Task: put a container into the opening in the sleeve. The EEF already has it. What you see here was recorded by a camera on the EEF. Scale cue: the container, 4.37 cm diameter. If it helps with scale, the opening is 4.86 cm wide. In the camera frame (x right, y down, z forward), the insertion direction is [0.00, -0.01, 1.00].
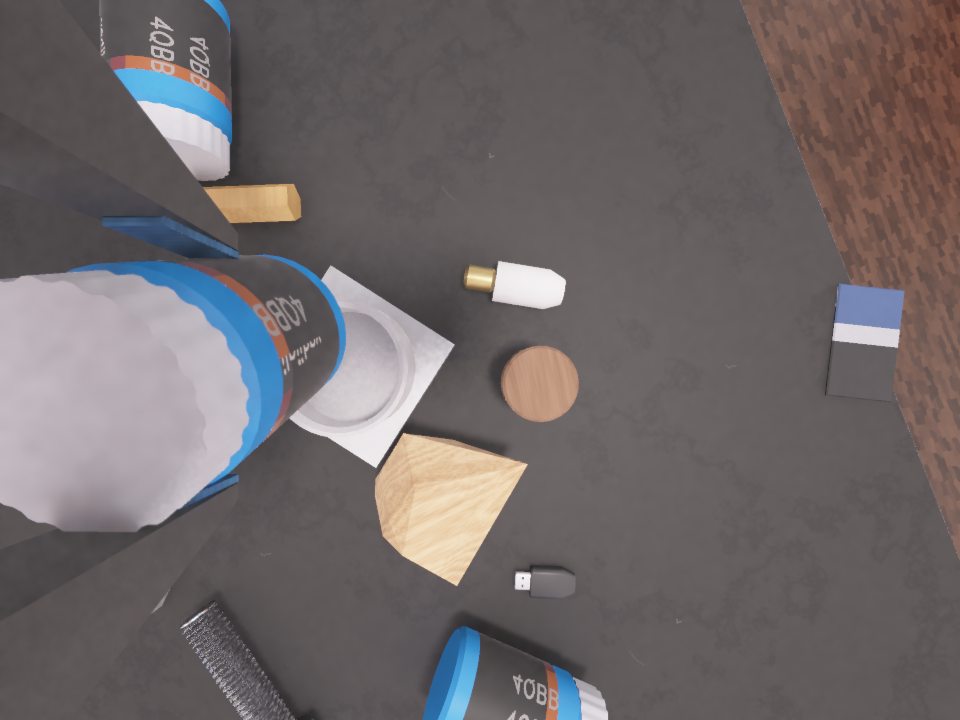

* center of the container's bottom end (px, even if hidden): [275, 329]
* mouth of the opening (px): [337, 367]
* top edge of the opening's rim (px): [341, 306]
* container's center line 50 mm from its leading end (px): [150, 382]
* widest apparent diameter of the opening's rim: 122 px
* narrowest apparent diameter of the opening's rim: 120 px
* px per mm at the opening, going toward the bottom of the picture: 2.5
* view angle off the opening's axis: 17.9°
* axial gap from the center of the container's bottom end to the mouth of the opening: 0.0418 m
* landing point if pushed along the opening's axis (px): [324, 337]
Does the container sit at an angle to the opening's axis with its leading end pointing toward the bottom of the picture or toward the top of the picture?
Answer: up
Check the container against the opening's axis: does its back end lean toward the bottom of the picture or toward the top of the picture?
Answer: down
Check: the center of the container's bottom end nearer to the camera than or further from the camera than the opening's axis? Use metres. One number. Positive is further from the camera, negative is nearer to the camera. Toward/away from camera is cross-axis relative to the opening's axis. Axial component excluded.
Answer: +0.0058
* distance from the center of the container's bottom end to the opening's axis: 0.0130 m
